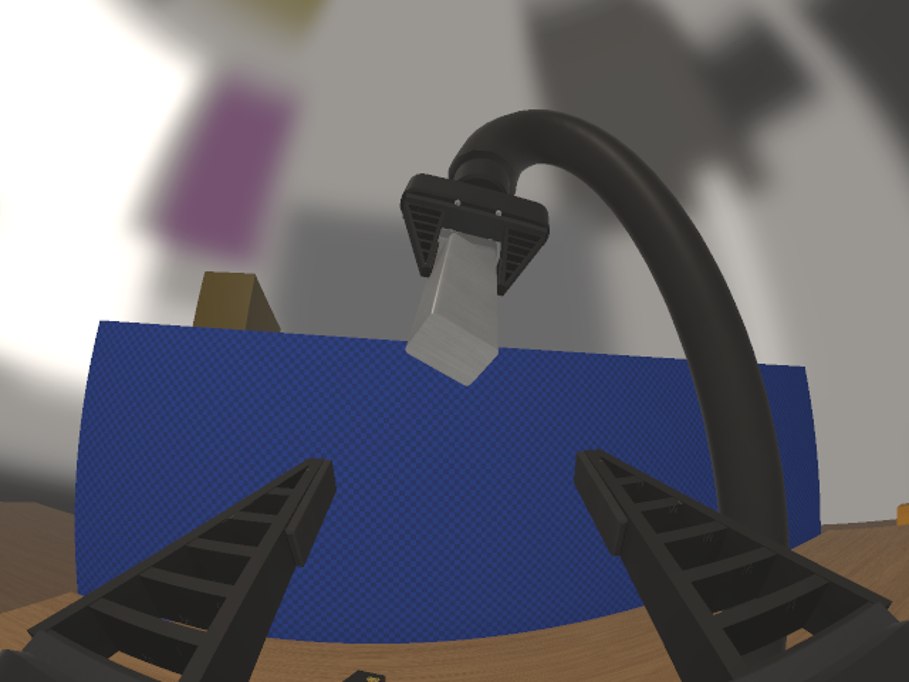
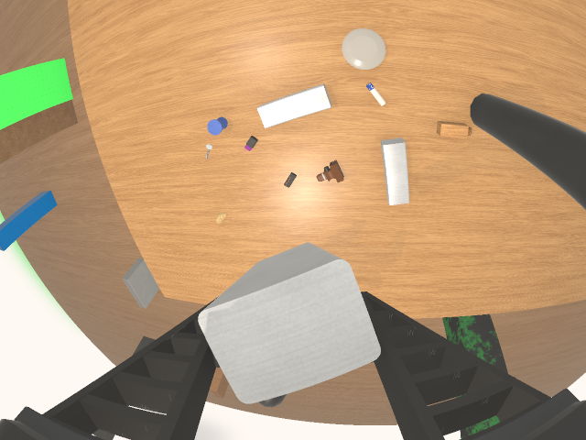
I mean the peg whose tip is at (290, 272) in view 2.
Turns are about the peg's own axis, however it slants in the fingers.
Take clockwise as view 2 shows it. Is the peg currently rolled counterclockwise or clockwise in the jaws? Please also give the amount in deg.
20 deg counterclockwise
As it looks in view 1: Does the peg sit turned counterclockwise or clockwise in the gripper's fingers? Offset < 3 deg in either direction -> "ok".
Clockwise
